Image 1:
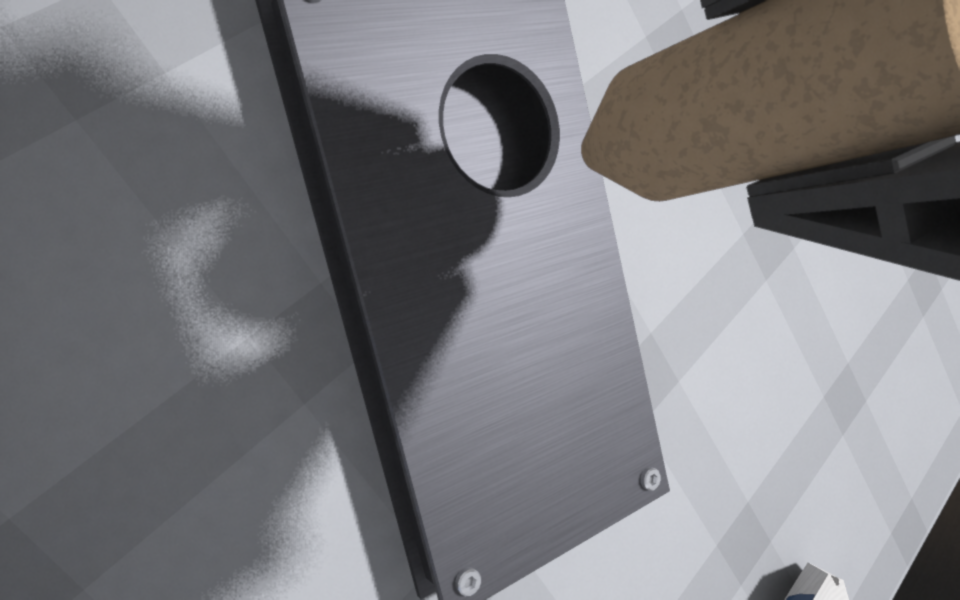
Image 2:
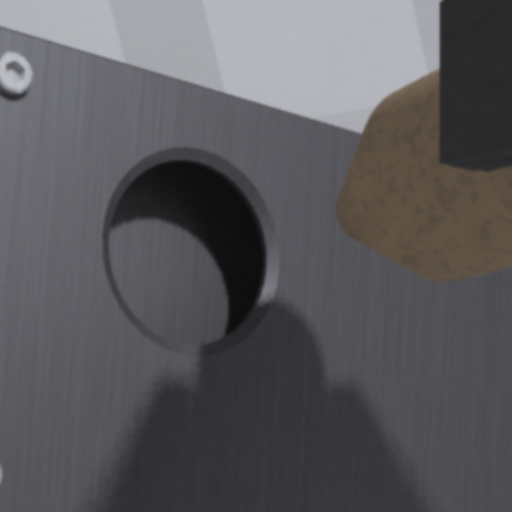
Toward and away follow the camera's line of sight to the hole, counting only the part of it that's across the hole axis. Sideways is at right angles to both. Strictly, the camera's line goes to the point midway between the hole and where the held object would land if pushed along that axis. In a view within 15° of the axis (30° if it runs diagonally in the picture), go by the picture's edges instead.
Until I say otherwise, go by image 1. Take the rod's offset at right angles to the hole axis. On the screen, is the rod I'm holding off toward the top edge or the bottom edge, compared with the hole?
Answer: bottom
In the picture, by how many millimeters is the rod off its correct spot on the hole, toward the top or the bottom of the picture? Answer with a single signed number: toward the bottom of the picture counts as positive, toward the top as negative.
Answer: +9.7 mm
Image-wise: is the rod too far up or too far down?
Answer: Too far down
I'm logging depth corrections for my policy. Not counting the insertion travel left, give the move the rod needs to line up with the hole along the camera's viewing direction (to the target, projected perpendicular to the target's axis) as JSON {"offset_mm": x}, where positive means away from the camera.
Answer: {"offset_mm": -1.9}
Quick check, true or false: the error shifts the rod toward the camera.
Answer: False
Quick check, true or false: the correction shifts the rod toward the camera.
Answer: True
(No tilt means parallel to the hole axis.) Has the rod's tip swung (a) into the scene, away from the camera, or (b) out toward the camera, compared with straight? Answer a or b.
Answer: b
